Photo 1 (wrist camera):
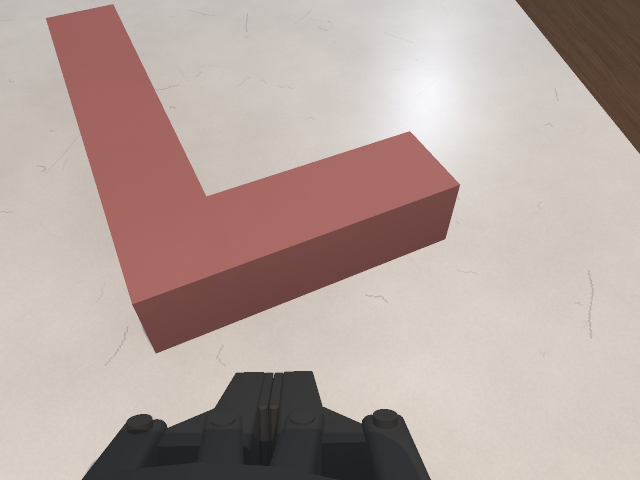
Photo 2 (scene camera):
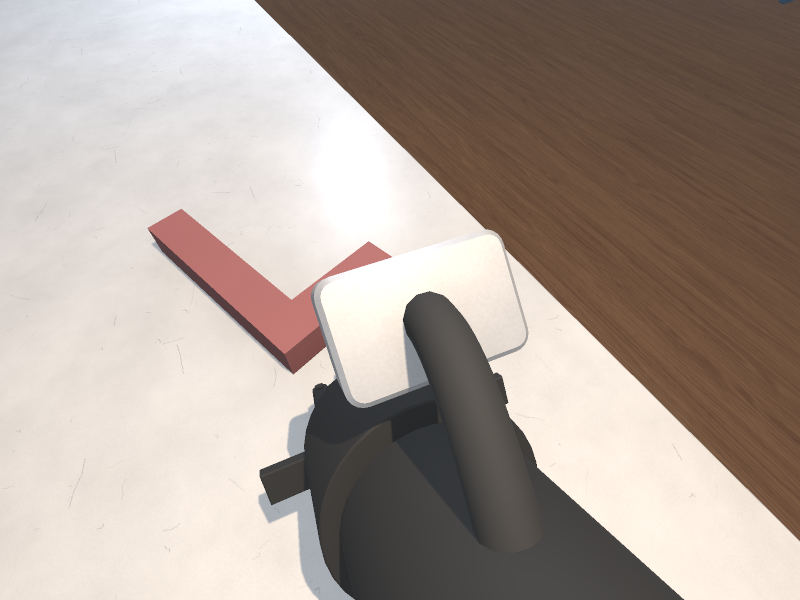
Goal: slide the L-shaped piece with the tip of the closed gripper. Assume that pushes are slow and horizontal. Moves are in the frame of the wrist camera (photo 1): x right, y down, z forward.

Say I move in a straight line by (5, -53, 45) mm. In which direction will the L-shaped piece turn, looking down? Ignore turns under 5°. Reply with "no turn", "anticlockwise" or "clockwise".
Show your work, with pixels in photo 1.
The push goes from (275, 417) to (301, 206).
In photo 1, it goes mostly up.
The center of mass is at (186, 163). Projected to the push's height, it's at (187, 169).
The push's line passes right of the center of mass.
Pushing up, right of the center of mass, turns it counterclockwise.
Answer: anticlockwise

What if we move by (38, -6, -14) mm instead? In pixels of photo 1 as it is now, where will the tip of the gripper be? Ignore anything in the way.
(449, 410)
